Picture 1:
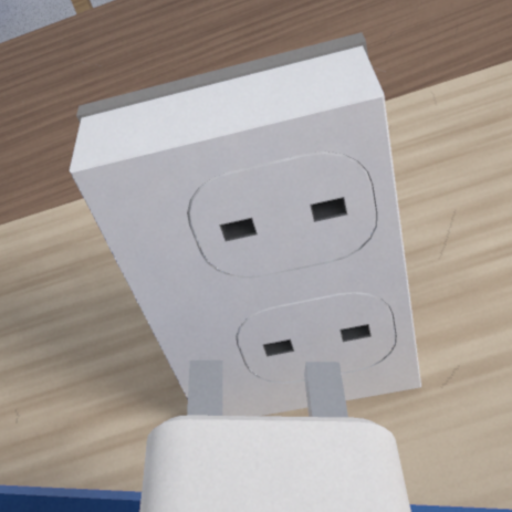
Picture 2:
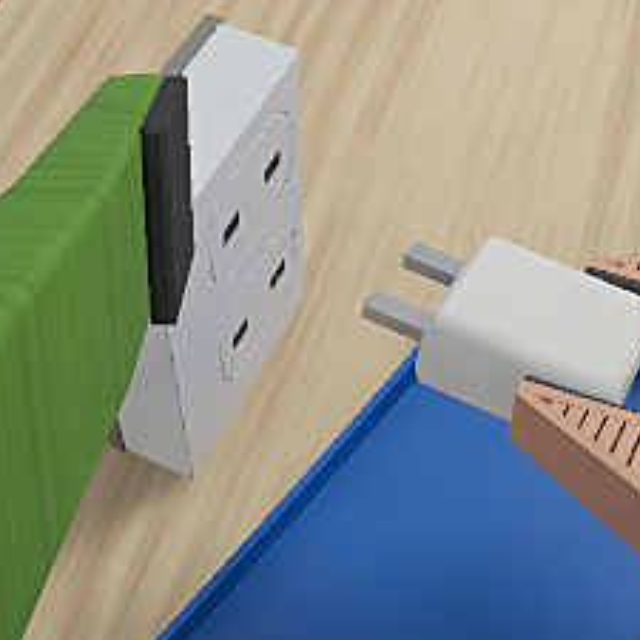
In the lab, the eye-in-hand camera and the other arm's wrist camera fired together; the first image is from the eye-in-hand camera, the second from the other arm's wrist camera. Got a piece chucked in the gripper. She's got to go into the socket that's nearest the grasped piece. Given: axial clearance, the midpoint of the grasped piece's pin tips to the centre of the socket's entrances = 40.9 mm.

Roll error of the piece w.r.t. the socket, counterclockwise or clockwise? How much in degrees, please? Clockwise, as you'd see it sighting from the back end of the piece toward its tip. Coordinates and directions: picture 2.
16° clockwise

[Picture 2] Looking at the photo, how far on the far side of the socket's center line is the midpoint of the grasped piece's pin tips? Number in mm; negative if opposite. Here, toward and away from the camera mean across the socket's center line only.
-6

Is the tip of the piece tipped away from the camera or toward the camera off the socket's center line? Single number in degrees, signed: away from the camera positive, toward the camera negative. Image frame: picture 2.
1

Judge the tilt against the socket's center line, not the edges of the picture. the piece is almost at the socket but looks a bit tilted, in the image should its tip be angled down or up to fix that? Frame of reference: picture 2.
its tip should be angled down.
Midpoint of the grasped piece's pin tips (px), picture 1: [263, 365]
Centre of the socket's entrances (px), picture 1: [283, 219]
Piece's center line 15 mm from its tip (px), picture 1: [267, 437]
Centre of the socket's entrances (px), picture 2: [252, 197]
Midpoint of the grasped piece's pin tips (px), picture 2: [387, 277]
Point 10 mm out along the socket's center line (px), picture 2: [287, 211]
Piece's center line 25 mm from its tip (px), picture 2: [482, 318]
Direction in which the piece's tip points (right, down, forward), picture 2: [-0.88, -0.36, 0.30]
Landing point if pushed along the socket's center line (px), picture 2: [236, 217]
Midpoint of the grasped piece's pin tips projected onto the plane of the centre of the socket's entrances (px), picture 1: [248, 223]

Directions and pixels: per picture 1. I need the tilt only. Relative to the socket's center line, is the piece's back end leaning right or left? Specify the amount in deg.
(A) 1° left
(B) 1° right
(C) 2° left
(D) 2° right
C

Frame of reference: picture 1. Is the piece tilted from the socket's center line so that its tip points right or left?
Right
